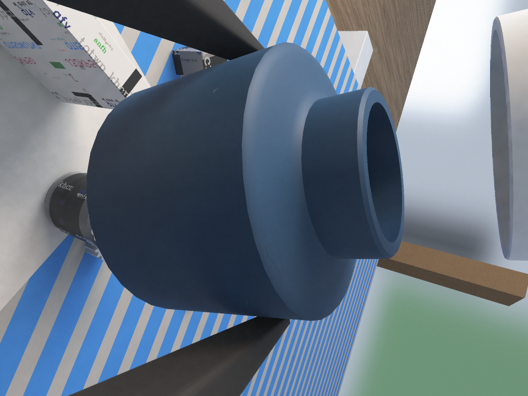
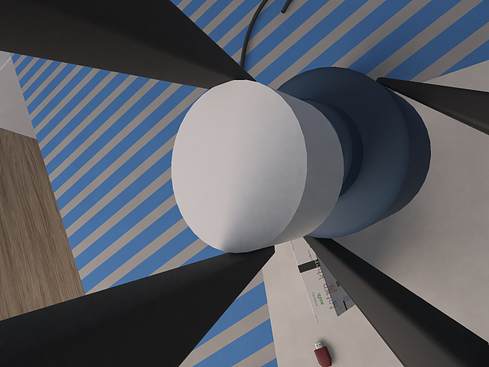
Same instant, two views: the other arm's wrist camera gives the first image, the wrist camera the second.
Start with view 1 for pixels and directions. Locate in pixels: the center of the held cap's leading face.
(498, 142)
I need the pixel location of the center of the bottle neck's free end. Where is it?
(386, 172)
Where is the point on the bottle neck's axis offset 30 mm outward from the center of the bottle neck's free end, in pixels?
(523, 155)
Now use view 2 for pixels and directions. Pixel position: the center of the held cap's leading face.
(274, 169)
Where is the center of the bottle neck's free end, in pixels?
(297, 153)
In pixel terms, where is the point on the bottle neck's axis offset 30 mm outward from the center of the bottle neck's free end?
(257, 152)
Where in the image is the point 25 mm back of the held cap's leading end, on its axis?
(229, 166)
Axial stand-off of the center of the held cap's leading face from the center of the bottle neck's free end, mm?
25 mm
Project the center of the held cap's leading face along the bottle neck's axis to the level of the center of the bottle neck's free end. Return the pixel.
(306, 168)
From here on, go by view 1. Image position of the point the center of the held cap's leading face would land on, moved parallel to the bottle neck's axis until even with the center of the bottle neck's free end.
(379, 158)
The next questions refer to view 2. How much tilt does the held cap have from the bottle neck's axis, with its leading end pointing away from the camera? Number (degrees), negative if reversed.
-0.5
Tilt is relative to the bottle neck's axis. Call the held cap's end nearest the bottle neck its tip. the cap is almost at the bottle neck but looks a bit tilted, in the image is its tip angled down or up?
its tip is angled down.
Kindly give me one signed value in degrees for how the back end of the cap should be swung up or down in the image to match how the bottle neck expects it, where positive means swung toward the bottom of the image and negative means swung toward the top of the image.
+3.3°
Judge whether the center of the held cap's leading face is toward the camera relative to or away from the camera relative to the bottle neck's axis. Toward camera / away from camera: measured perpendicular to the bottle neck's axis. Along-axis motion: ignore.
Toward
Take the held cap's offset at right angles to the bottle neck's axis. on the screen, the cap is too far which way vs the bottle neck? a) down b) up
a
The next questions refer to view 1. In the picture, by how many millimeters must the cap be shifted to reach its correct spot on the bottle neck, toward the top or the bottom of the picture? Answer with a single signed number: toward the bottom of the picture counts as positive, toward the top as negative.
+4 mm
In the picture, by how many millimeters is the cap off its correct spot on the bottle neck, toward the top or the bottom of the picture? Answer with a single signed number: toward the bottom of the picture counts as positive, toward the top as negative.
-4 mm
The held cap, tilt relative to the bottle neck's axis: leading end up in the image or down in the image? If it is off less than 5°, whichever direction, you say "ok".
ok
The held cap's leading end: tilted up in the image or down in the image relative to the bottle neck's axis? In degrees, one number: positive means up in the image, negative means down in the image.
+2.7
